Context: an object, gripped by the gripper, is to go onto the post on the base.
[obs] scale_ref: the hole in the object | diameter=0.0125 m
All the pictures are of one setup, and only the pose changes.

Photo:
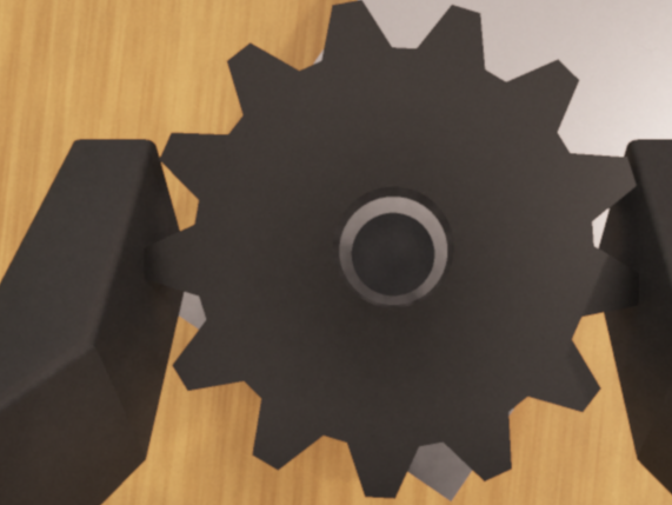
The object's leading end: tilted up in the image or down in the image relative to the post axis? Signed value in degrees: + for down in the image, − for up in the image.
0
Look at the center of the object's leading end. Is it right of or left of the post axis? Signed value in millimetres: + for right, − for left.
0

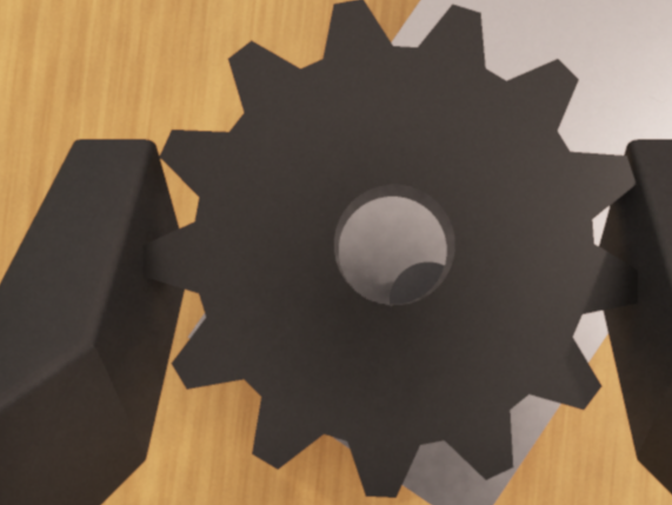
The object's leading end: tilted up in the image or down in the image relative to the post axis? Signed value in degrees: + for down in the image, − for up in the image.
-1
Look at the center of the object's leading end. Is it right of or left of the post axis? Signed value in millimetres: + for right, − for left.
-5

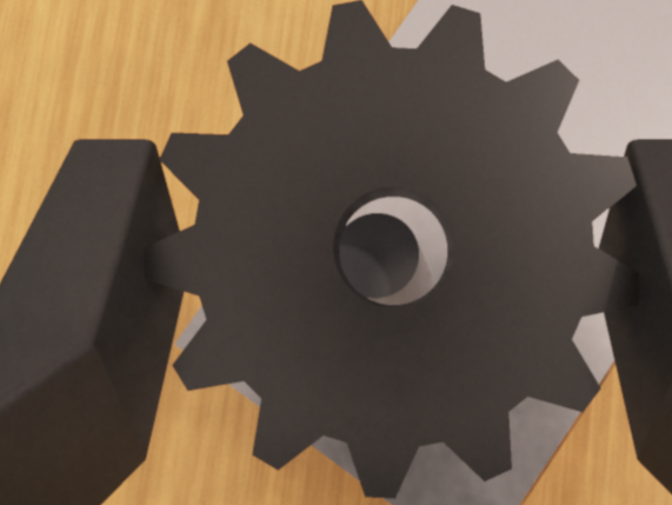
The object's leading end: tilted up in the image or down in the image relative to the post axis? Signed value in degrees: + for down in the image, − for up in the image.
-9
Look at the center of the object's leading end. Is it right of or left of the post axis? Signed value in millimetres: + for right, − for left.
3

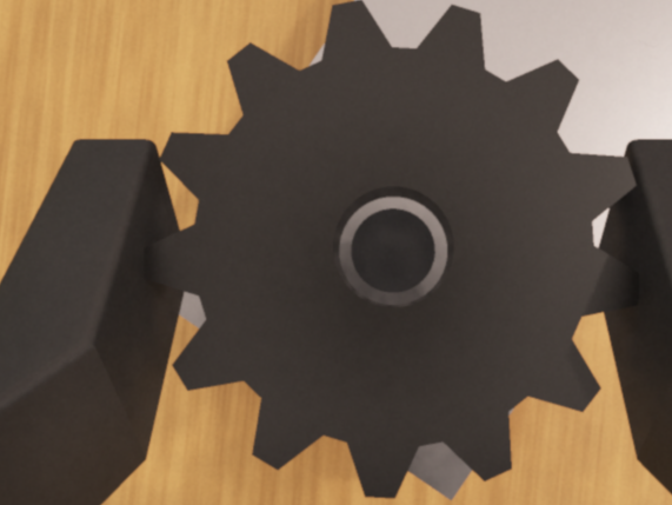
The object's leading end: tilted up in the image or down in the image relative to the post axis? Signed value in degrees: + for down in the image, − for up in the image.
0
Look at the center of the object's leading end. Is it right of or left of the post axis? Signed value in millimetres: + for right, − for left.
0

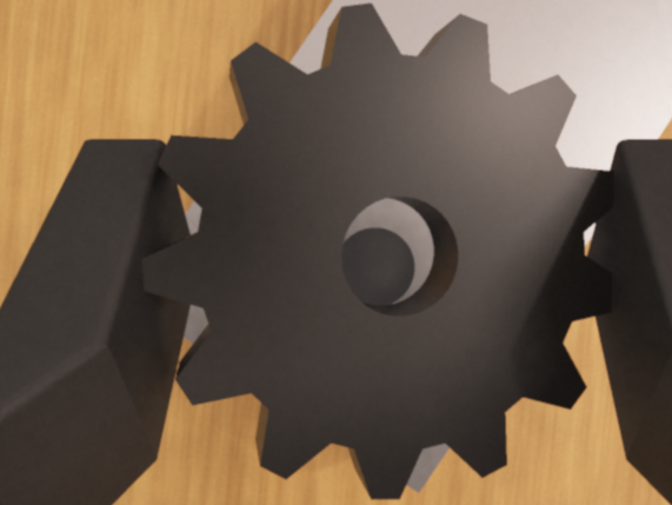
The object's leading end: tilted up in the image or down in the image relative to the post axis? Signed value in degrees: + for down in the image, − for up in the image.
-3
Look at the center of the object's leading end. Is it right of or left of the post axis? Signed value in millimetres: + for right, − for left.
0
